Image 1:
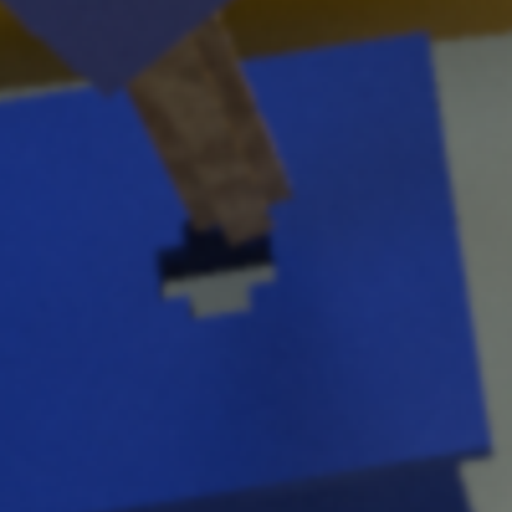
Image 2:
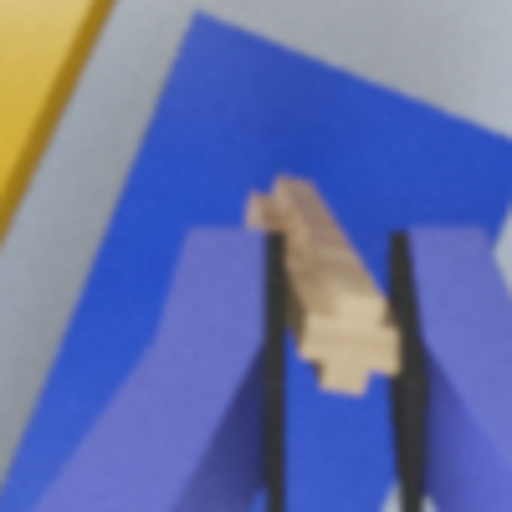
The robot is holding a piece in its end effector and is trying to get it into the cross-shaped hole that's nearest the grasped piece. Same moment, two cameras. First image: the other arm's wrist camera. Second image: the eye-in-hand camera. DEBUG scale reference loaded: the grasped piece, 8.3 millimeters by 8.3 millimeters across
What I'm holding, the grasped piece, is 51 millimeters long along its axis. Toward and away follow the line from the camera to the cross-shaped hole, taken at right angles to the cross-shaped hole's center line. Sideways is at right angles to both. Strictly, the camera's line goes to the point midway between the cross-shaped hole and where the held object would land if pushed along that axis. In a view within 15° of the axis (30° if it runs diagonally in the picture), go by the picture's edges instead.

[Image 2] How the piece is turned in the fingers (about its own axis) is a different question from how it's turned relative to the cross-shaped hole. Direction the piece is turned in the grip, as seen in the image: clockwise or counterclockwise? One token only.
clockwise
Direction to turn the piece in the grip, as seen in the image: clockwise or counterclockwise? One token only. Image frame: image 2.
counterclockwise
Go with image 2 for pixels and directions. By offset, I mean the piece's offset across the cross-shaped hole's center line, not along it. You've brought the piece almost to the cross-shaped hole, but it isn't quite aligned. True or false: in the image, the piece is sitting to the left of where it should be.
True
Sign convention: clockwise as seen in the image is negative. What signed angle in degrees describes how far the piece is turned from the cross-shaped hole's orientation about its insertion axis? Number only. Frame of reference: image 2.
10
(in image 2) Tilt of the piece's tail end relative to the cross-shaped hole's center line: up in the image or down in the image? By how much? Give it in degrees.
2 deg down
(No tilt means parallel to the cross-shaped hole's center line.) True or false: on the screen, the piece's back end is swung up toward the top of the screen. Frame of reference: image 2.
False
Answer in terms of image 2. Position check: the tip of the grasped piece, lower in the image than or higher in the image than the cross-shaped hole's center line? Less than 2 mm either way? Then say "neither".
Higher
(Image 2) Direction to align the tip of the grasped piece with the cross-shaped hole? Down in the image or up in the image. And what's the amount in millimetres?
4 mm down
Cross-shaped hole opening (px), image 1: [215, 264]
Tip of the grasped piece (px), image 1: [238, 197]
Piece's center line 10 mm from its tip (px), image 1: [204, 122]
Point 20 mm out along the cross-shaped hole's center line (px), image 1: [151, 114]
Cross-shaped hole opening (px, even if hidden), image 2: [295, 246]
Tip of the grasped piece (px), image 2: [285, 216]
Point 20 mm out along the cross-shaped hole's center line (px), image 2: [320, 283]
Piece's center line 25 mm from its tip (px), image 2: [314, 270]
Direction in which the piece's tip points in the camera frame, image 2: [-0.10, -0.21, 0.97]
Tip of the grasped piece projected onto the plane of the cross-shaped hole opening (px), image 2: [280, 209]
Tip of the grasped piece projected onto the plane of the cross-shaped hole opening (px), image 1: [250, 227]
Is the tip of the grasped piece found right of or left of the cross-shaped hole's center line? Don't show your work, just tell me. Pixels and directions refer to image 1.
Right
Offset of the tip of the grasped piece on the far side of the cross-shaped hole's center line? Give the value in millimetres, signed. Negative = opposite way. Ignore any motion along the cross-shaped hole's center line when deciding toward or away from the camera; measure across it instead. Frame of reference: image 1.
2
